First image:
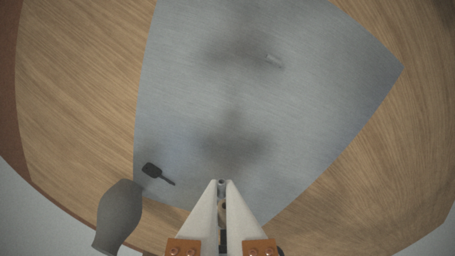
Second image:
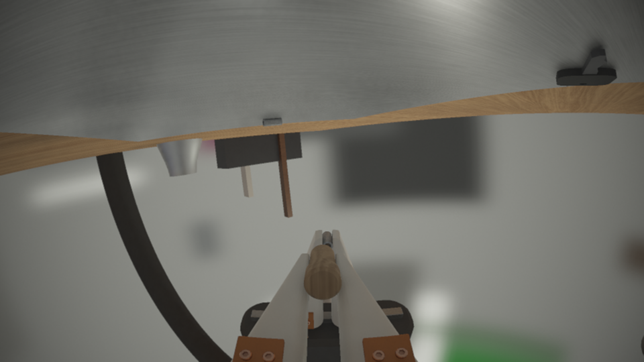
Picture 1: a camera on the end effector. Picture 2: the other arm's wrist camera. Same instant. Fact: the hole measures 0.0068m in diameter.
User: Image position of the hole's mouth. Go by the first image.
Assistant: (225, 205)

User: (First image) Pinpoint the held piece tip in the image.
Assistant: (221, 195)

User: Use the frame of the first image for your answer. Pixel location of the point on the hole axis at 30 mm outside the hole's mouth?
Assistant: (226, 187)

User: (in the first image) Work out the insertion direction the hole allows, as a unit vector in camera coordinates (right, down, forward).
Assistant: [-0.02, 0.76, 0.65]

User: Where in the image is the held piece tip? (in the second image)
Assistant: (327, 246)

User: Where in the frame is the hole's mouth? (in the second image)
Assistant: (322, 255)

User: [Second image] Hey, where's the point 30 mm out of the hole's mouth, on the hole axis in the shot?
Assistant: (322, 240)

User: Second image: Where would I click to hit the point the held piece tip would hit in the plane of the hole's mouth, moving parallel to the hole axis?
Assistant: (328, 255)

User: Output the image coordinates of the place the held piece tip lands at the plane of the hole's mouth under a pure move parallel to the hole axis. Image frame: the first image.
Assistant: (221, 205)

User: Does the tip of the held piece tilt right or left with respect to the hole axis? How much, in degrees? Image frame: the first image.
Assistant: 0°

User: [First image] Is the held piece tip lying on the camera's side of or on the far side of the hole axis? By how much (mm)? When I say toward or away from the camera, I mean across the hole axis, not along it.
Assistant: 0.0 mm

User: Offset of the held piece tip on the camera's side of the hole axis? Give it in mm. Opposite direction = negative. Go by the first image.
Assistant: 0.0

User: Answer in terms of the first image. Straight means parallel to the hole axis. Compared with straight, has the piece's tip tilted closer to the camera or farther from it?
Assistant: Closer to the camera.

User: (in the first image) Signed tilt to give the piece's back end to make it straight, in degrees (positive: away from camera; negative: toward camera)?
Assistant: -9°
